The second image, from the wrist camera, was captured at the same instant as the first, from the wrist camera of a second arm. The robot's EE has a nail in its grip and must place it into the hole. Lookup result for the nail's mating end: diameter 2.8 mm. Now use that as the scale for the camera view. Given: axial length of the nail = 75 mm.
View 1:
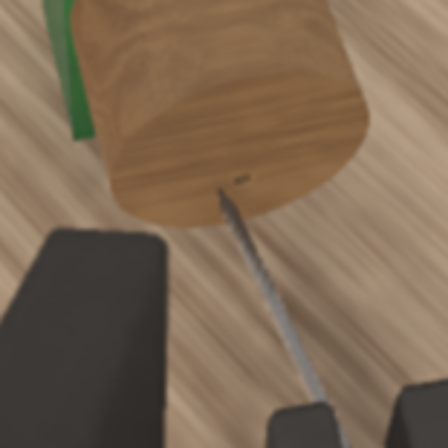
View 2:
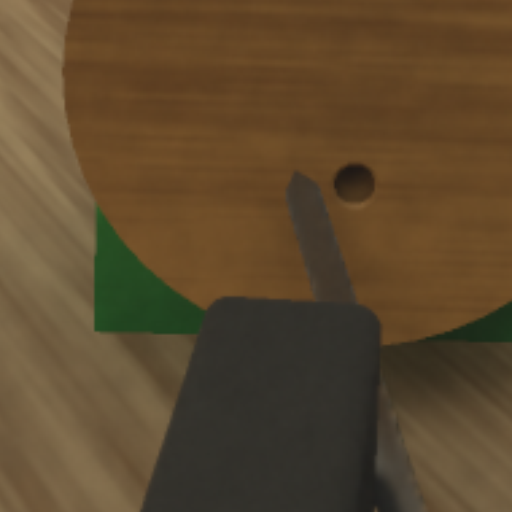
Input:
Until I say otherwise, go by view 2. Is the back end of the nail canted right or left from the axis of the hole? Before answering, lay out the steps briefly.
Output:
Tip at (296, 173)
30 mm back along its center line: (353, 356)
If it were straight, that would be at (286, 348)
The difference has a component of 66.6 px right
At about 15.46 px/mm, that's 66.6 / 15.46 = 4.3 mm
Its back end leans asin(4.3 / 30) = 8° that way, so its tip points left
Final answer: right

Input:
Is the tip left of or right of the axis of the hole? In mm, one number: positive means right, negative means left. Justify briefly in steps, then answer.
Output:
Tip at (296, 173), hole at (354, 186)
Gap along the axis ≈ 1.2 mm
Pushed straight in, it lands at (296, 167)
Its miss has a component of 58.6 px left
Scale that way ≈ 12.64 px/mm
Offset = 58.6 / 12.64 = 4.6 mm
Final answer: -4.6

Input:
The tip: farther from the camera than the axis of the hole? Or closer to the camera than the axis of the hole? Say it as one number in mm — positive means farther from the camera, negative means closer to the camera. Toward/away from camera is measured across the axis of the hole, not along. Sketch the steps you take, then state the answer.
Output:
View 2: tip at (296, 173), hole at (354, 186)
View 1: tip at (219, 188), hole at (243, 180)
Let g be the gap along the axis, d the offset away from view 2's camera, and s the offset to the right in view 2
s ≈ -4.6 mm
In view 2 it looks -1.1 mm out along the axis: 0.38 g + 0.93 d + 0.03 s = -1.1
In view 1 it looks 0.0 mm out along the axis: 0.87 g + 0.48 d + 0.09 s = 0.0
Solving: g = 1.4 mm, d = -1.6 mm
Final answer: -1.6

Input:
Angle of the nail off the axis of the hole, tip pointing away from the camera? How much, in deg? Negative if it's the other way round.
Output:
-1
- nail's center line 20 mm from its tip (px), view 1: (266, 289)
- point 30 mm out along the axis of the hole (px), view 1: (292, 339)
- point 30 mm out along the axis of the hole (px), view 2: (358, 362)
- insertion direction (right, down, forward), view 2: [-0.02, -0.21, 0.98]
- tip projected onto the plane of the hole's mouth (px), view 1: (217, 182)
